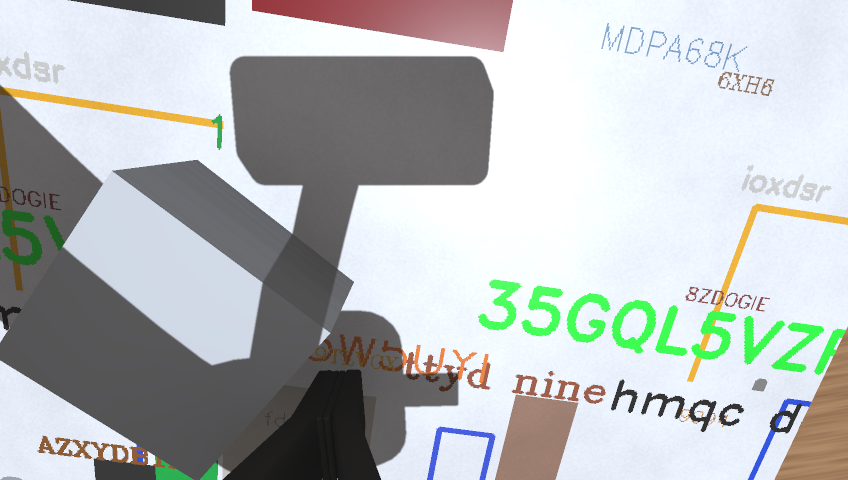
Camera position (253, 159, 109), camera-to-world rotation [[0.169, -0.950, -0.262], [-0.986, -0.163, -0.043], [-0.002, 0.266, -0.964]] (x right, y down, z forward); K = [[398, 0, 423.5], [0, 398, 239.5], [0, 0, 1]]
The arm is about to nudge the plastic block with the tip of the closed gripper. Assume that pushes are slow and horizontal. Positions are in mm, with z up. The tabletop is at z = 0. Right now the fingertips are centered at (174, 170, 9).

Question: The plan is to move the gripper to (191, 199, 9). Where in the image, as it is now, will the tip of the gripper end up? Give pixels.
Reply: (245, 334)

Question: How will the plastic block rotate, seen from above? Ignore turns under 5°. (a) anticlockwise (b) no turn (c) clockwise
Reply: b
